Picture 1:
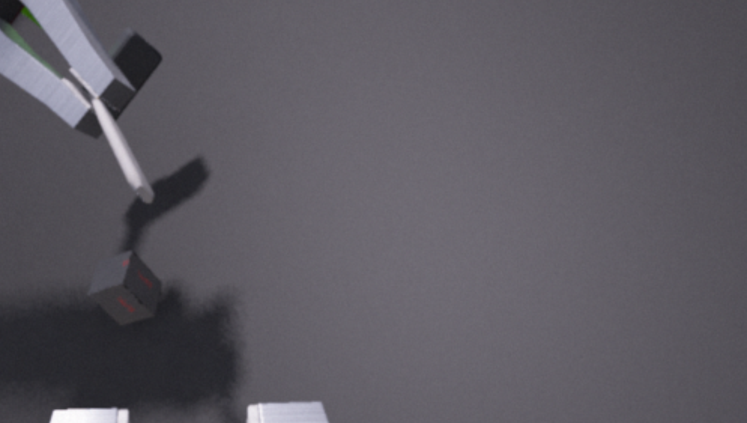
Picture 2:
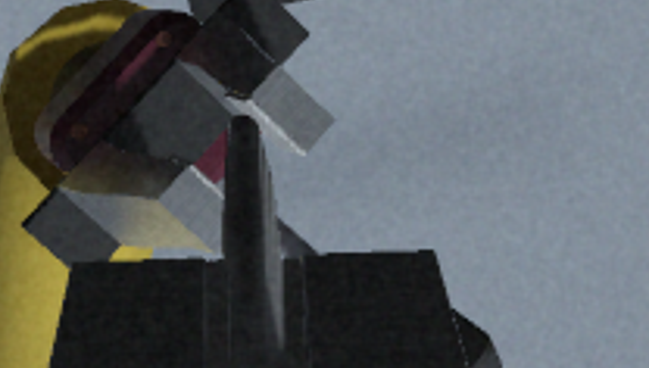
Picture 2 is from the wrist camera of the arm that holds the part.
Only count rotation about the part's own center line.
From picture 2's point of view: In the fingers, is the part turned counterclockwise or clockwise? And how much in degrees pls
Counterclockwise, 13.1 degrees
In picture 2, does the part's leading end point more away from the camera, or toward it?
Away
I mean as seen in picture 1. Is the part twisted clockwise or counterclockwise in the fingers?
Clockwise
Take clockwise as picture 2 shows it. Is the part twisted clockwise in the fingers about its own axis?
No
